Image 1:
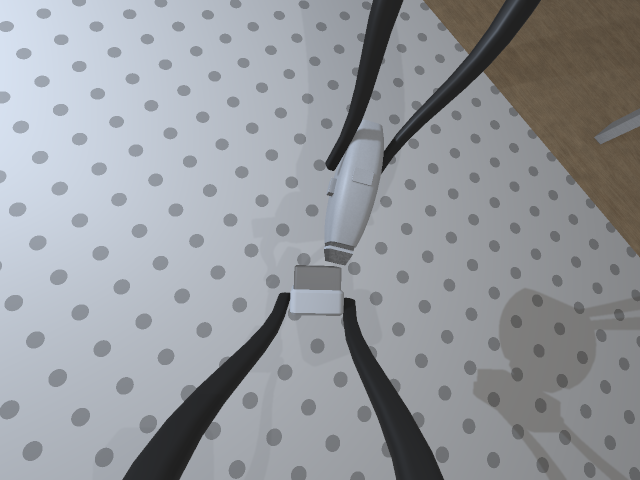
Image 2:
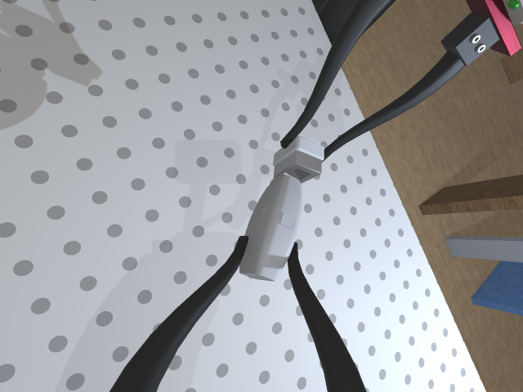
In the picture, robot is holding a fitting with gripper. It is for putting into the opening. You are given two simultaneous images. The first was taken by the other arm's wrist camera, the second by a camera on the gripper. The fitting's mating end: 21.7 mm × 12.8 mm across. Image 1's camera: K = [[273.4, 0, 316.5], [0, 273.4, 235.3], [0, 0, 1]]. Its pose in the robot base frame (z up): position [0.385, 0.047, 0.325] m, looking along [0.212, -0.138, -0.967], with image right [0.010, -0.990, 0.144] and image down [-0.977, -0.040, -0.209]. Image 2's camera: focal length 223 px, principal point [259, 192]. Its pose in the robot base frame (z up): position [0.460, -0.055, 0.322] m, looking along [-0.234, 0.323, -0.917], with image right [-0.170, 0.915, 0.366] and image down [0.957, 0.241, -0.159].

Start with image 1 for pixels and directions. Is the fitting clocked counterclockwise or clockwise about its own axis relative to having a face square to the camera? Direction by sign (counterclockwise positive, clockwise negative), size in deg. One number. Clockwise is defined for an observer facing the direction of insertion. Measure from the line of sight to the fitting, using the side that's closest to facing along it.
10

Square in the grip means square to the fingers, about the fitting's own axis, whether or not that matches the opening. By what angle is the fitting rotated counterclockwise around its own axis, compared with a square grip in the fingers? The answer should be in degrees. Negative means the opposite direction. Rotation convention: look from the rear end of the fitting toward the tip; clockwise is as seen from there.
-29

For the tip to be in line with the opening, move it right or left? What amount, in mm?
left, 10.4 mm

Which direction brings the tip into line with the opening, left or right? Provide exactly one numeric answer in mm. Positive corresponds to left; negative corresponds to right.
10.4

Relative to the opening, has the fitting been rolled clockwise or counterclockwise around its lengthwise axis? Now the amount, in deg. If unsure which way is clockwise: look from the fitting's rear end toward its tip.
counterclockwise, 3°

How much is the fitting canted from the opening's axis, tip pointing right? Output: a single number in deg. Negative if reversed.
-12

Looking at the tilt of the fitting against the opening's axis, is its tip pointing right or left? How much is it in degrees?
left, 12°

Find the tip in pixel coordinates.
[334, 263]

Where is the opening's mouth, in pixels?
[316, 266]

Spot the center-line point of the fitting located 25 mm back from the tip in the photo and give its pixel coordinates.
[344, 220]

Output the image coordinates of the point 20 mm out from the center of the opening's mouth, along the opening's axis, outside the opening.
[317, 230]

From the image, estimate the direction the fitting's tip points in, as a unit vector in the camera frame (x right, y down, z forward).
[-0.23, 0.97, -0.09]

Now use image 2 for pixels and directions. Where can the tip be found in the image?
[286, 174]

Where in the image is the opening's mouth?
[296, 176]

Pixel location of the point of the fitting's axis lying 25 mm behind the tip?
[277, 202]

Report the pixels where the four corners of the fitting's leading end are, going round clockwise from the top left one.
[276, 174], [286, 167], [296, 173], [285, 180]

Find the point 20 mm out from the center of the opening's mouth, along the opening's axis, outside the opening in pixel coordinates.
[294, 200]

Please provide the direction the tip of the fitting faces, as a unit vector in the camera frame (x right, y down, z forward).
[0.29, -0.86, 0.43]

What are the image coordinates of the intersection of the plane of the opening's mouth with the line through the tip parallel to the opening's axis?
[286, 171]

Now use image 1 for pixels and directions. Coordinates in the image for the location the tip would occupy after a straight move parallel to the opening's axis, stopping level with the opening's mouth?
[334, 266]
